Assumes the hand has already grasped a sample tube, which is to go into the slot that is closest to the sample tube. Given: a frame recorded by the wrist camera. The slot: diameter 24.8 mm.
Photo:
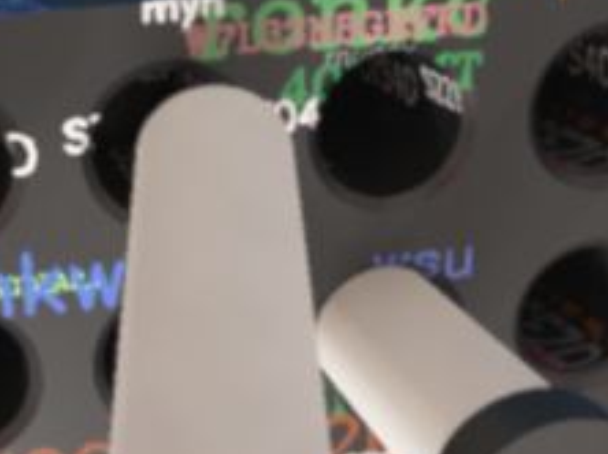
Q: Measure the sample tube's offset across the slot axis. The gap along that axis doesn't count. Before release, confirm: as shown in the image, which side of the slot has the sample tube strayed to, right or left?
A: Right
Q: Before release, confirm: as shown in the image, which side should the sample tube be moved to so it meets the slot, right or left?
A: Left
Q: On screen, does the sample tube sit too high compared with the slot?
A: Yes
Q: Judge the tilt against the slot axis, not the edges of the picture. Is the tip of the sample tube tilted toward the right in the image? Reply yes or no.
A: yes
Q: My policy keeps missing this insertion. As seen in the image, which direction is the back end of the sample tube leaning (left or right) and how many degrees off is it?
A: Left, 12.5 degrees
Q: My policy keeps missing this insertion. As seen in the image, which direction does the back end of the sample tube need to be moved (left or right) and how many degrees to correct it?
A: Right, 12.5 degrees
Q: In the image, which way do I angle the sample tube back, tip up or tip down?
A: Tip down
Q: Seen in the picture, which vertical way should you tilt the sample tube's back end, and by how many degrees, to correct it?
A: Up, 12.6°
